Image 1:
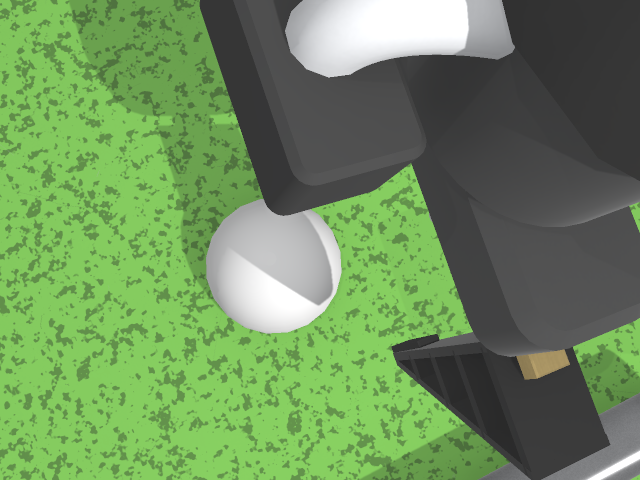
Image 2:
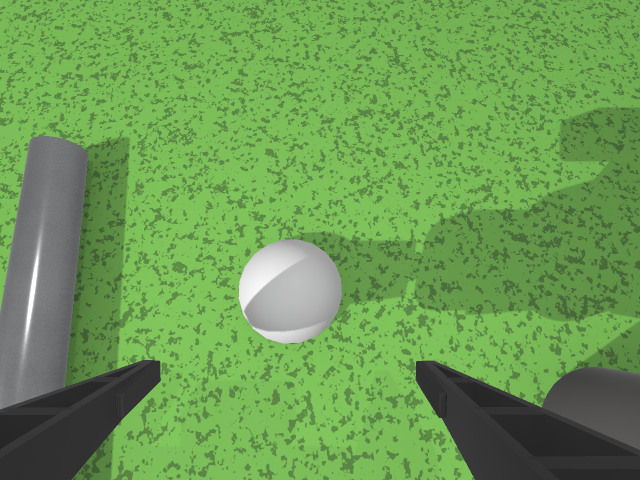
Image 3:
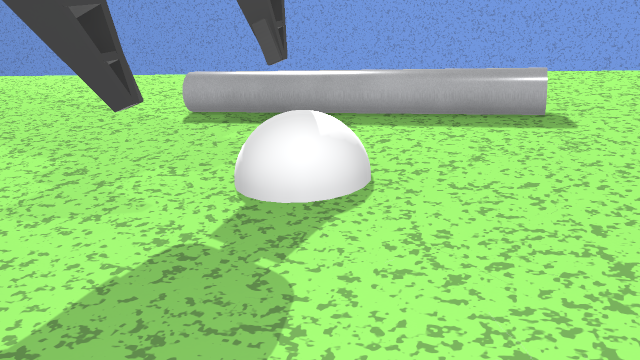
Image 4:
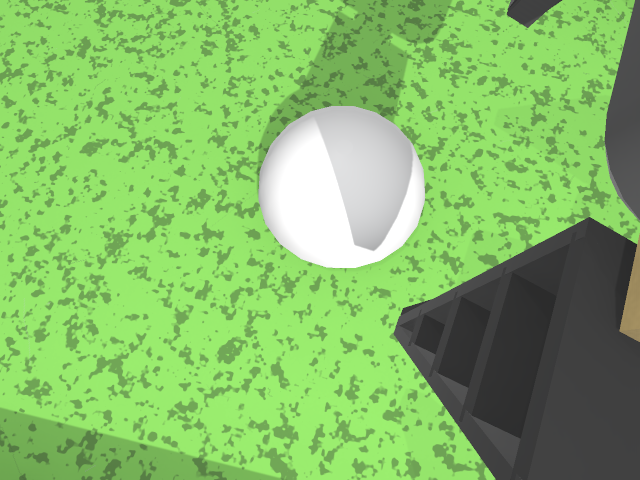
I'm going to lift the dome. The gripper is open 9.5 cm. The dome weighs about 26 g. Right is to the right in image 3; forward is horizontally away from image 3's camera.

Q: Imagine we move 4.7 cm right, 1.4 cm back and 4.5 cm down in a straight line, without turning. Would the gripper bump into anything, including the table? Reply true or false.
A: true
